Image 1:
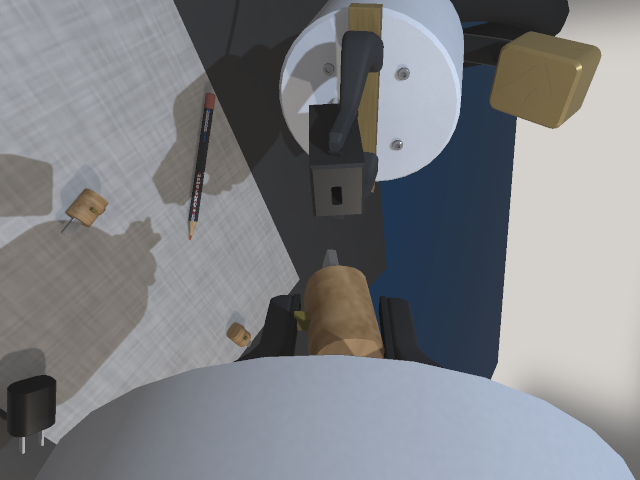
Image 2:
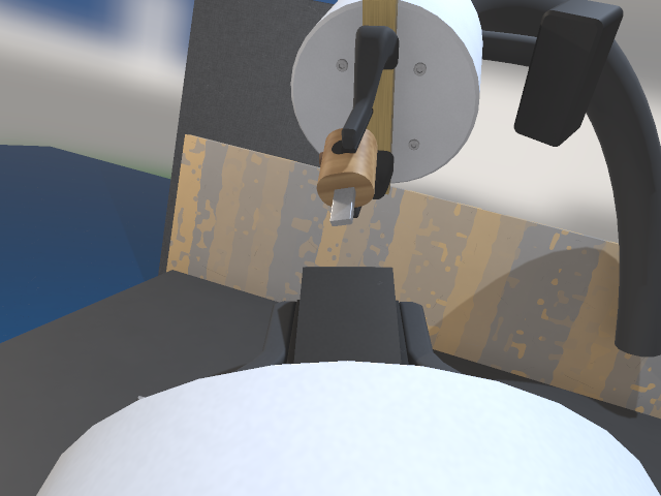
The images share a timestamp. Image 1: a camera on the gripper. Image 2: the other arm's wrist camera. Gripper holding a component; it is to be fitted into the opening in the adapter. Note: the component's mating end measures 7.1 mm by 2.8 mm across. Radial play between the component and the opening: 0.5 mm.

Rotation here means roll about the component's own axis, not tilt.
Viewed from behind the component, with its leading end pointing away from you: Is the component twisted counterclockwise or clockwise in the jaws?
Clockwise
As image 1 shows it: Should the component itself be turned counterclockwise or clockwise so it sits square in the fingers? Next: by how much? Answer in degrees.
Counterclockwise, 13°
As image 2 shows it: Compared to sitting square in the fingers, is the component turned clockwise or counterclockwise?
Counterclockwise
